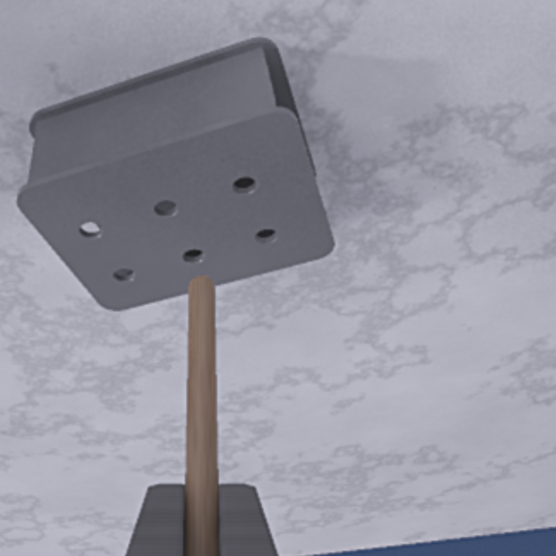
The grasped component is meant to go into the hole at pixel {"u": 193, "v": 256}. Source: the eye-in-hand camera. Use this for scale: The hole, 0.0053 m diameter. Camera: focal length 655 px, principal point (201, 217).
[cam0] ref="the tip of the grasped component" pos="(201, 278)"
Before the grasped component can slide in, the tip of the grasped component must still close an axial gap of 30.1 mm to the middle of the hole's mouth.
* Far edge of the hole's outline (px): (194, 263)
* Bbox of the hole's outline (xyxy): [183, 249, 204, 263]
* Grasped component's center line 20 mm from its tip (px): (201, 370)
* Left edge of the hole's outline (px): (183, 257)
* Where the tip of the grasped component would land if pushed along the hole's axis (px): (192, 169)
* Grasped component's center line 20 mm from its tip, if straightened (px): (209, 372)
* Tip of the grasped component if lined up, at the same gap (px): (201, 360)

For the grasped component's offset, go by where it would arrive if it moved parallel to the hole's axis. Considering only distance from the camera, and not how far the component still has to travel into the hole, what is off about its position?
It is too close to the camera

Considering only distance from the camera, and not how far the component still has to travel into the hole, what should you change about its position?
Move it farther from the camera

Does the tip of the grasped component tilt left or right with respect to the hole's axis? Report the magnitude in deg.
4° right

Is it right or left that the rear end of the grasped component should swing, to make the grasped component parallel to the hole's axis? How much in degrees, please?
4° right

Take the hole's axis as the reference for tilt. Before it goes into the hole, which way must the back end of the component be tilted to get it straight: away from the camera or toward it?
The back end must be tilted 3° away from the camera.

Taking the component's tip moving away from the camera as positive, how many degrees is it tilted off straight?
3°
